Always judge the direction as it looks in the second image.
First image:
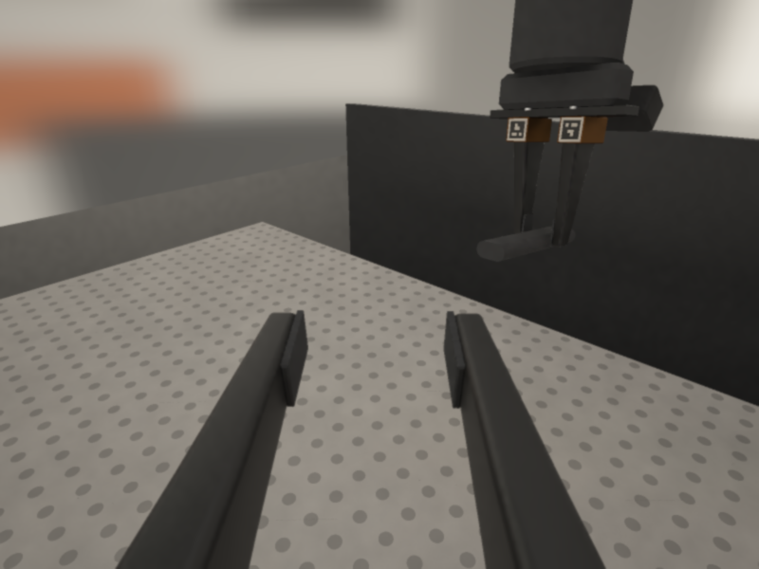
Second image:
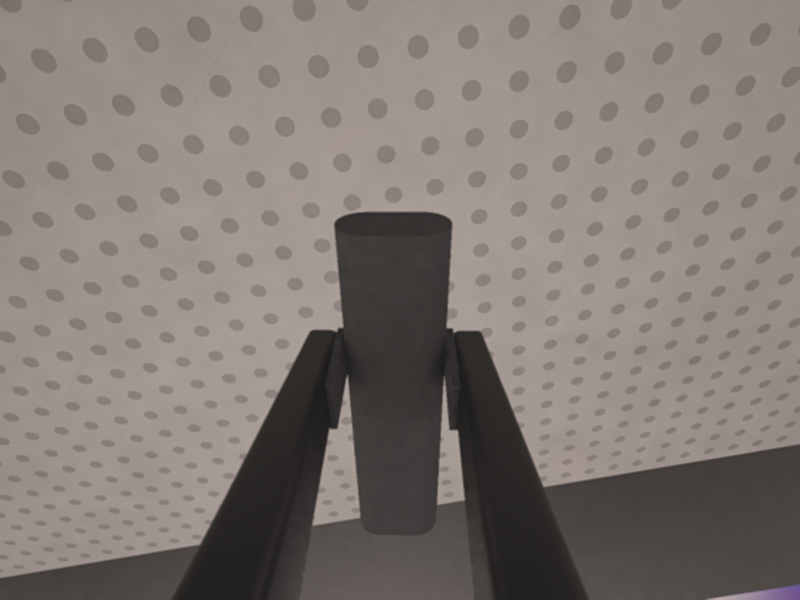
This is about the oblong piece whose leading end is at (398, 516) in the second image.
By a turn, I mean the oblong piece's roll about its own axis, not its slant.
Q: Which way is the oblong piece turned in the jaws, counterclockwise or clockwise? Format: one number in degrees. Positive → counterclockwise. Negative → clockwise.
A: +1

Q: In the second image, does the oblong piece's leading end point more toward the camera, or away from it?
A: Away
